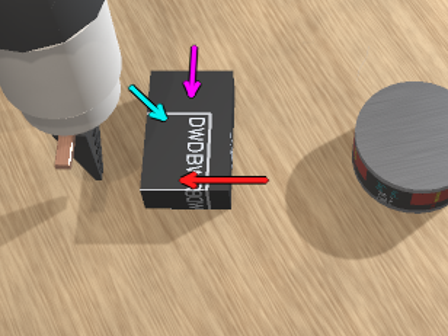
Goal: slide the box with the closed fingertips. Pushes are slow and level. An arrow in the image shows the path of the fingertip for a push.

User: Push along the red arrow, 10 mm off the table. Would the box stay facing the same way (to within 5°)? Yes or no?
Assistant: No
